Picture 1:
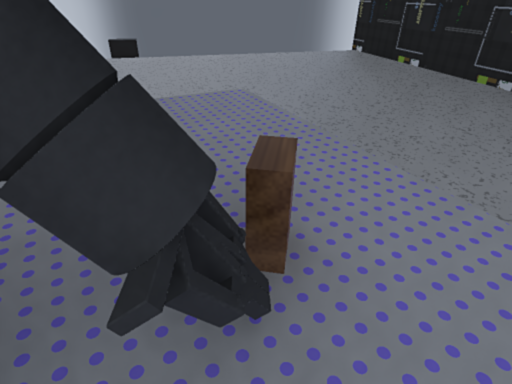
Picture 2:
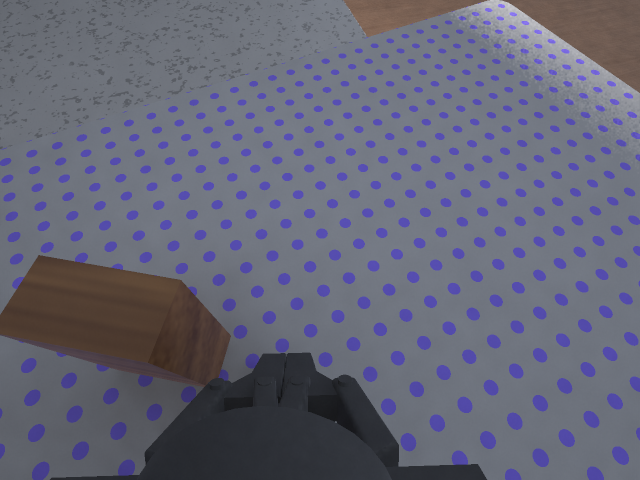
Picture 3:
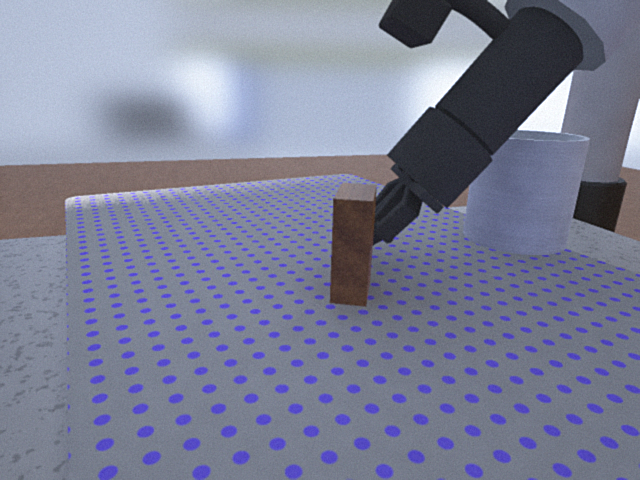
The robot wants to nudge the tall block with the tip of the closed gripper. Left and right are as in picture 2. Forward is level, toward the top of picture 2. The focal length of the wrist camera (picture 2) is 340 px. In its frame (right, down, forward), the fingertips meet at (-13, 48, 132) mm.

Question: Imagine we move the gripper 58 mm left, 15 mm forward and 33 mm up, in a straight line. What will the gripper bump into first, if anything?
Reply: The tall block
